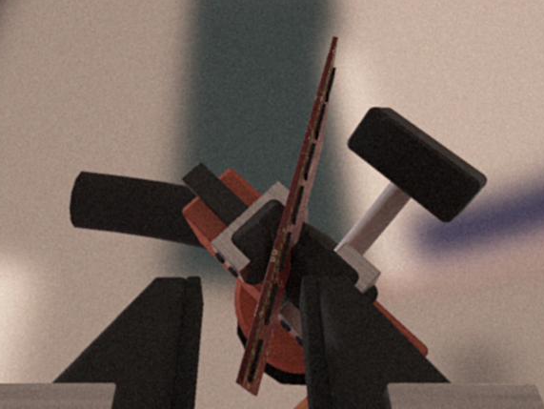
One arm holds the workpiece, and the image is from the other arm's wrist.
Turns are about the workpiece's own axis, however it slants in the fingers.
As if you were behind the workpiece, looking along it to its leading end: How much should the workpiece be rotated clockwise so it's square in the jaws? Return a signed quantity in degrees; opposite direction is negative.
-30
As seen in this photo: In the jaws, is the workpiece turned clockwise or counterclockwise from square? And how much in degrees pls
Counterclockwise, 30°
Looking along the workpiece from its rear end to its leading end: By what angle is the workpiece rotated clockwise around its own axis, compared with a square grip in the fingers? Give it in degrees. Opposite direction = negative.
30
